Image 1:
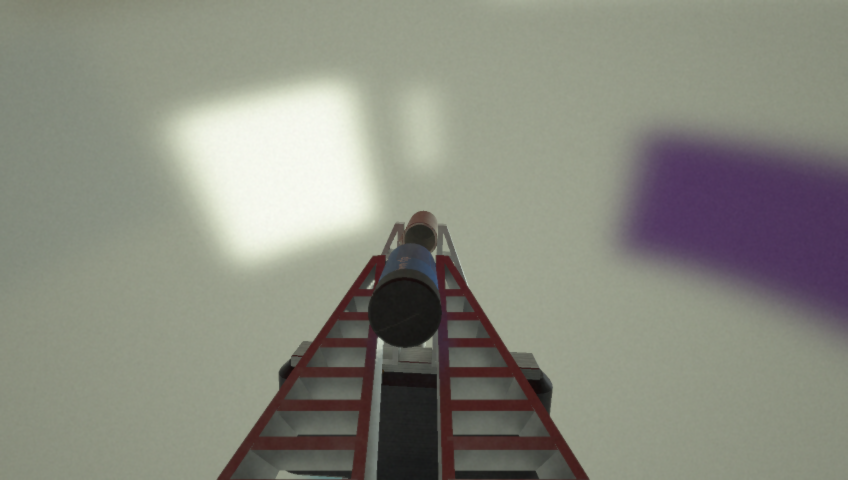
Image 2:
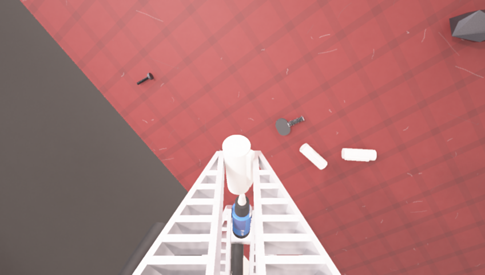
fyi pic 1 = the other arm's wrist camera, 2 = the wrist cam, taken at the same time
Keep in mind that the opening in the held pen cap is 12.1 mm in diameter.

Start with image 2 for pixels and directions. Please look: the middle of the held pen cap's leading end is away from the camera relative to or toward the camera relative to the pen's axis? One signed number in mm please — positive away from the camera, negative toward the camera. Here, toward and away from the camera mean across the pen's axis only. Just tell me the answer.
3.2
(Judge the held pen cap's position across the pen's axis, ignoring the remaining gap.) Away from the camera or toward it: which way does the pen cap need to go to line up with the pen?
toward
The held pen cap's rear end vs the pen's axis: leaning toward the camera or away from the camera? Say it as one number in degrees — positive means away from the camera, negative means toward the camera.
1
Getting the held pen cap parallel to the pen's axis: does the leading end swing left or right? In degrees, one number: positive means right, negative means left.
-2
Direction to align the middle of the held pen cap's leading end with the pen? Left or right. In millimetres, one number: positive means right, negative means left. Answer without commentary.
2.4
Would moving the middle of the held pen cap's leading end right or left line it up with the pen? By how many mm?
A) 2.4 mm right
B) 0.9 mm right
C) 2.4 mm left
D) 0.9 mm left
A
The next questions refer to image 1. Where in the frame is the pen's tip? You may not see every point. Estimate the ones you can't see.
(412, 251)
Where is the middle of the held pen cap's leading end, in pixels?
(419, 239)
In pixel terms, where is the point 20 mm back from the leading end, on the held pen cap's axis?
(421, 231)
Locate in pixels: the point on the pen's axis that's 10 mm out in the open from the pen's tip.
(413, 246)
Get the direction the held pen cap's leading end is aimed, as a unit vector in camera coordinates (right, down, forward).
[-0.03, 0.18, -0.98]
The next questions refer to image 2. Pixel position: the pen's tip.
(242, 195)
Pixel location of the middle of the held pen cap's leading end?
(238, 184)
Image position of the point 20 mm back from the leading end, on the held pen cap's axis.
(237, 167)
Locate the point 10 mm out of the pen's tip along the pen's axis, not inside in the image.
(242, 188)
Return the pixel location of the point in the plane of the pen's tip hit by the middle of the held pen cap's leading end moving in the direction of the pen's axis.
(238, 190)
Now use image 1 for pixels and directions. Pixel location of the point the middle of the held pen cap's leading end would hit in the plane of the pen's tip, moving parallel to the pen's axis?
(419, 243)
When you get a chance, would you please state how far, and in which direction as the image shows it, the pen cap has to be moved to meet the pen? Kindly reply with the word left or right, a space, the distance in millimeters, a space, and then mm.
left 2.5 mm
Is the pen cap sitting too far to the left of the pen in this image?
No
